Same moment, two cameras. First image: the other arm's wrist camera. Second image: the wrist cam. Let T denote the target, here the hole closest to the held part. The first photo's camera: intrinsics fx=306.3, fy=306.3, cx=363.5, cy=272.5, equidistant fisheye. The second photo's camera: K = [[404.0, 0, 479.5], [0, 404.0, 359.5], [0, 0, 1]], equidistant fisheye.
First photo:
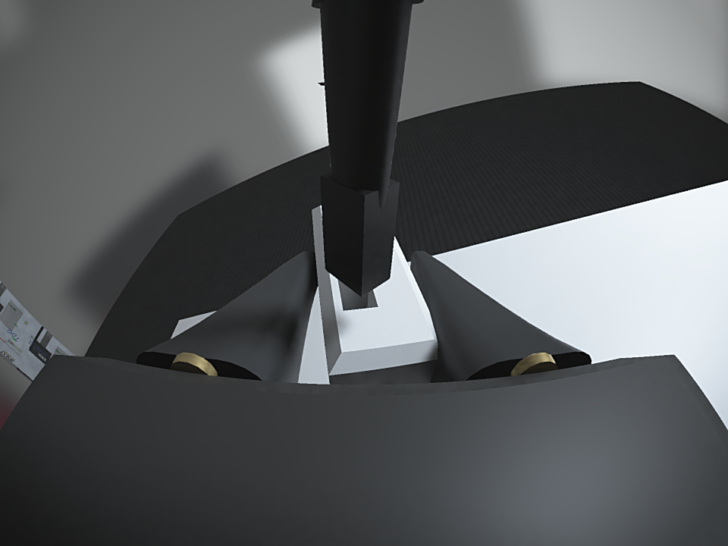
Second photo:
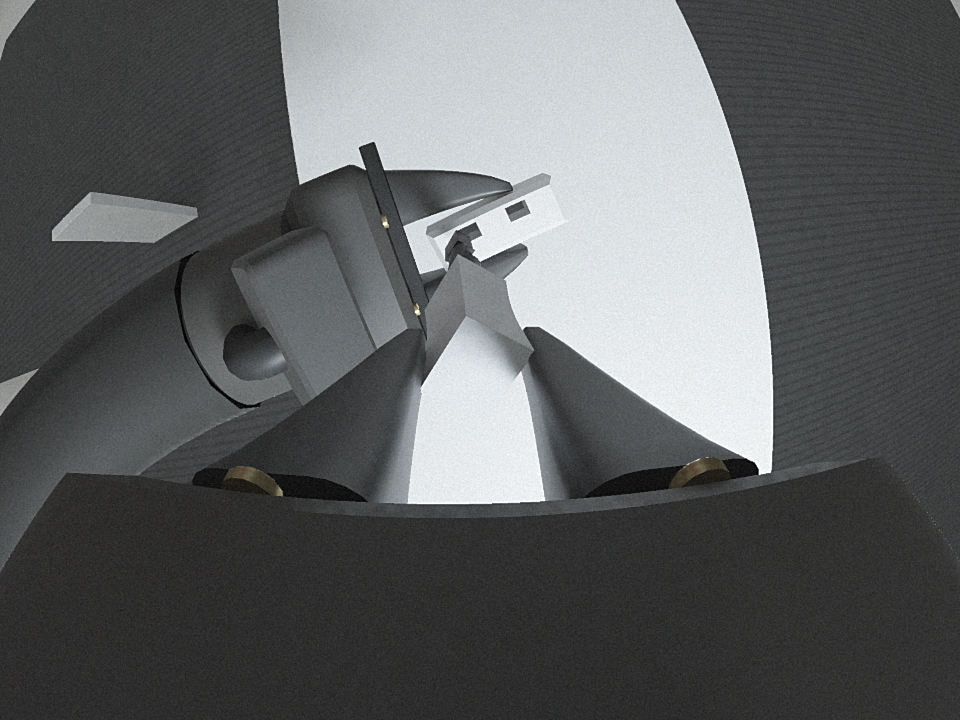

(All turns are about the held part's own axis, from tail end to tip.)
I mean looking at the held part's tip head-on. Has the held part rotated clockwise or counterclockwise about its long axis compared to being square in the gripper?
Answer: Counterclockwise
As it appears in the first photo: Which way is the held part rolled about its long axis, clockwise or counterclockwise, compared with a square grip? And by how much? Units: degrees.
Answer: Clockwise, 32°
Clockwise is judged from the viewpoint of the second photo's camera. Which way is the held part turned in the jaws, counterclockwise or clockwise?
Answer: Clockwise
